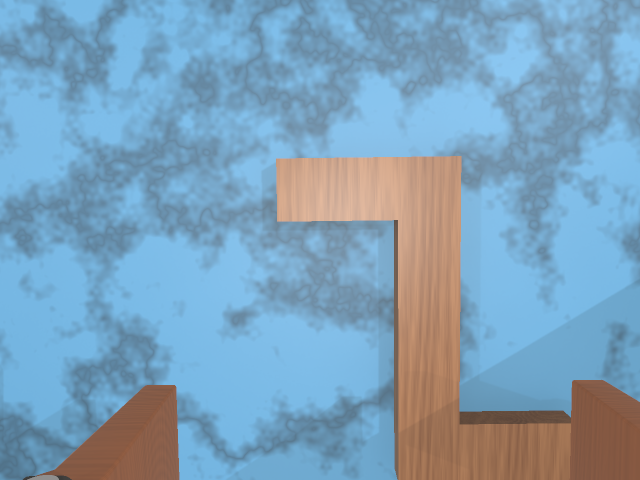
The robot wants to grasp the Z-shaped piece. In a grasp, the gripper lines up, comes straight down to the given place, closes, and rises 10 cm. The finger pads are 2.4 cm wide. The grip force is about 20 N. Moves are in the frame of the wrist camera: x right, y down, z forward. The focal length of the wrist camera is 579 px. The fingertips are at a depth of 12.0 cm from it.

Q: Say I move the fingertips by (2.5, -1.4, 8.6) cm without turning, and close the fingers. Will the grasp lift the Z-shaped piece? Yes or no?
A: Yes
